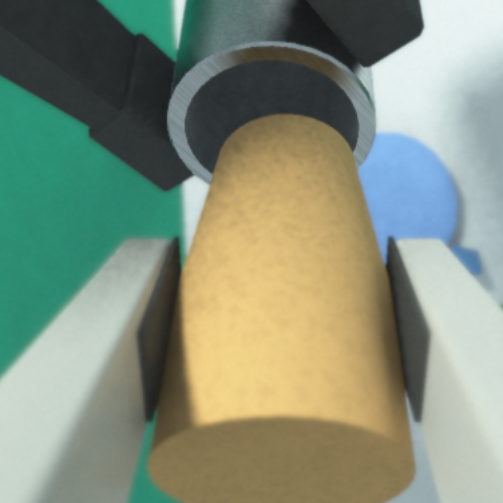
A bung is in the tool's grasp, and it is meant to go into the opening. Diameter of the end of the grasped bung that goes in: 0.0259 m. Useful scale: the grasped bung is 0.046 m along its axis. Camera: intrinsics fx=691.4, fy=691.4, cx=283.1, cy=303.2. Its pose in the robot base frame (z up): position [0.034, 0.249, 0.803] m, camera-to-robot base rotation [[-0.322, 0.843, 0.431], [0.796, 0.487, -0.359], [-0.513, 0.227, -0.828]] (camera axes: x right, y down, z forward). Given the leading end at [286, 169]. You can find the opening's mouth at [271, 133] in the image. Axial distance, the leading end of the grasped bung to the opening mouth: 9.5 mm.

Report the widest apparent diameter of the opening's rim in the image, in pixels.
174 px
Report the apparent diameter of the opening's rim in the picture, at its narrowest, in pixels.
132 px
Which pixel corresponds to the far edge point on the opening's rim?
[271, 193]
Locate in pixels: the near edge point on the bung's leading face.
[288, 114]
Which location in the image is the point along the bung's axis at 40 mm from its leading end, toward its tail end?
[282, 426]
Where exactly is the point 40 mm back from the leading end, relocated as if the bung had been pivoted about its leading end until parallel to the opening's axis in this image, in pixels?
[282, 432]
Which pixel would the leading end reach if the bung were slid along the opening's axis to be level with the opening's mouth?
[286, 123]
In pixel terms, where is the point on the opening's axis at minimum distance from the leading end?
[270, 179]
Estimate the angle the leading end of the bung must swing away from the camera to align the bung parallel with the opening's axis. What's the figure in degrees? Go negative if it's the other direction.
-2
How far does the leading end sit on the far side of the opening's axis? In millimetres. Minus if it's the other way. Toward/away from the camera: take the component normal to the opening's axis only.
-2.0
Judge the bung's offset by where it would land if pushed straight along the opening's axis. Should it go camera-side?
No.
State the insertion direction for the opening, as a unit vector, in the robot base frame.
[-0.46, -0.60, -0.66]
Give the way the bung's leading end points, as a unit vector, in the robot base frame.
[-0.43, -0.60, -0.68]
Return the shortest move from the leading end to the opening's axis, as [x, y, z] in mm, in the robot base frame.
[2.3, -1.9, 0.0]
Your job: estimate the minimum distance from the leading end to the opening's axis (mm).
3.0 mm
